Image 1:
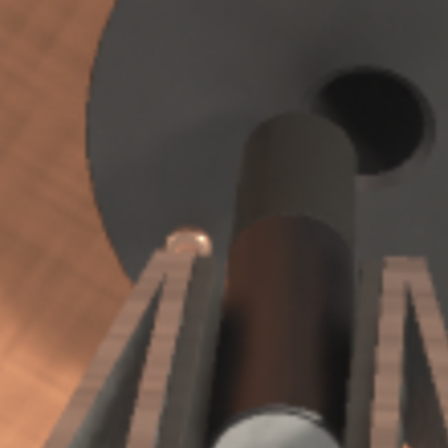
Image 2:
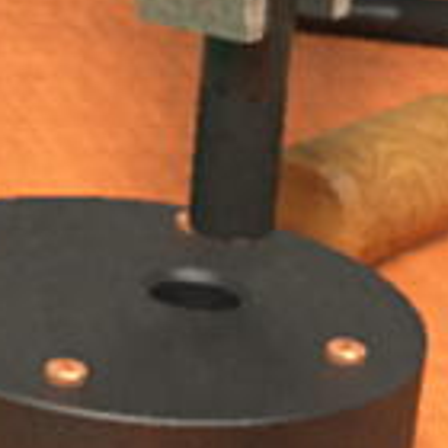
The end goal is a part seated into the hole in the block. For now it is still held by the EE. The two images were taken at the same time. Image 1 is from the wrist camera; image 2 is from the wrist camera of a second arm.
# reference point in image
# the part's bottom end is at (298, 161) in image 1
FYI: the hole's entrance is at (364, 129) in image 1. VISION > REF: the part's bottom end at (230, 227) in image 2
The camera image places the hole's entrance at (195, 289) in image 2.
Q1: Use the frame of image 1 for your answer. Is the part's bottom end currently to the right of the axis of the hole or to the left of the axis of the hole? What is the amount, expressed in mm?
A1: 5.6 mm left
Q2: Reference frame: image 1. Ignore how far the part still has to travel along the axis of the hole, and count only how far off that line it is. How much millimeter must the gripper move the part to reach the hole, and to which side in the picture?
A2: 5.6 mm to the right
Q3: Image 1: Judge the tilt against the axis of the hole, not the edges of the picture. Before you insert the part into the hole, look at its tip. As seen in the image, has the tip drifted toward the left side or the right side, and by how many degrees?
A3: The left side, 3 degrees
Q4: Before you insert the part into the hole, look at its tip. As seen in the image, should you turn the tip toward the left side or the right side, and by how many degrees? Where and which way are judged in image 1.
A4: The right side, 3 degrees
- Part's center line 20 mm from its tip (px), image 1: (290, 281)
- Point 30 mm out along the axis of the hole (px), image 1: (344, 307)
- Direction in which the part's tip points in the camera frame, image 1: [-0.03, -0.58, 0.81]
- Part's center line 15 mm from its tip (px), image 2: (241, 109)
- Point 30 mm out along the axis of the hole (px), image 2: (224, 48)
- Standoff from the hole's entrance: 6.7 mm
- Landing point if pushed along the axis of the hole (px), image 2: (224, 279)
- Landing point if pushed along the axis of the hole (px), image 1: (304, 126)
